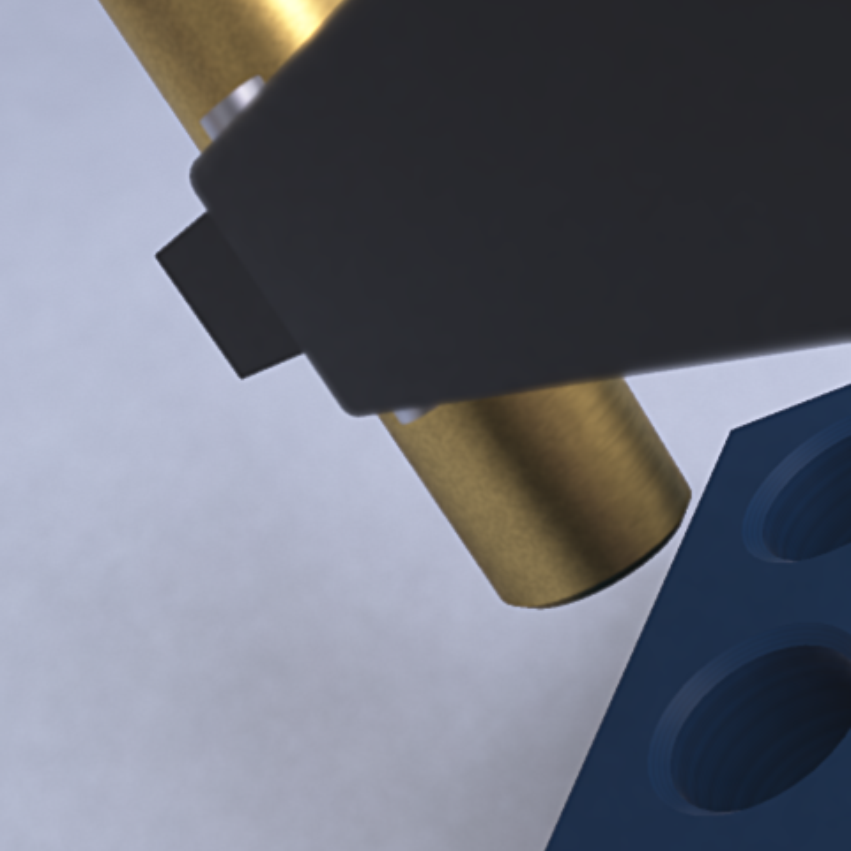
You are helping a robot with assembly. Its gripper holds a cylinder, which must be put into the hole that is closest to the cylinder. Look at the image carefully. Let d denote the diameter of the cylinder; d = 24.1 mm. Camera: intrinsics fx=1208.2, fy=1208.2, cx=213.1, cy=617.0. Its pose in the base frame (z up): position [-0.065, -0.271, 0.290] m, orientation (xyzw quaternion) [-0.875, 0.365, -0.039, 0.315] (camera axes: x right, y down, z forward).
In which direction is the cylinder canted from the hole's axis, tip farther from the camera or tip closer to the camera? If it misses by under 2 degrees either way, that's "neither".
closer

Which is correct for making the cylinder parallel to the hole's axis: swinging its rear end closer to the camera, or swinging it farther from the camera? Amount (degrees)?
closer, 4 degrees

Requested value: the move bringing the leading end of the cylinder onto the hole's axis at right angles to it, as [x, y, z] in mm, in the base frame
[-1.0, -0.1, -0.2]

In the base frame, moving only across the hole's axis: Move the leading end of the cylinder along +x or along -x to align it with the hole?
-x

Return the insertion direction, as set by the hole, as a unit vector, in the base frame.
[0.22, -0.68, -0.70]

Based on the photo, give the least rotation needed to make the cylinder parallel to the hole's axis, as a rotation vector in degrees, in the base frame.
[-2, -9, 8]

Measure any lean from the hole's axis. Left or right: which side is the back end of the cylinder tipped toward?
Right

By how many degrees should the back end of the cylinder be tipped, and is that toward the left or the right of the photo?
11°, toward the left.
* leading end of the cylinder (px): x=598, y=552
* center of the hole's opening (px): x=750, y=716
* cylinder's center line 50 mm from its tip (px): x=357, y=176
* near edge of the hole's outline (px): x=799, y=766
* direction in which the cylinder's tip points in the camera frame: [0.58, 0.78, 0.24]
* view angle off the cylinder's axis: 69 degrees
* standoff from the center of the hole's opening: 29.5 mm
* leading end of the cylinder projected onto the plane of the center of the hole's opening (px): x=754, y=709
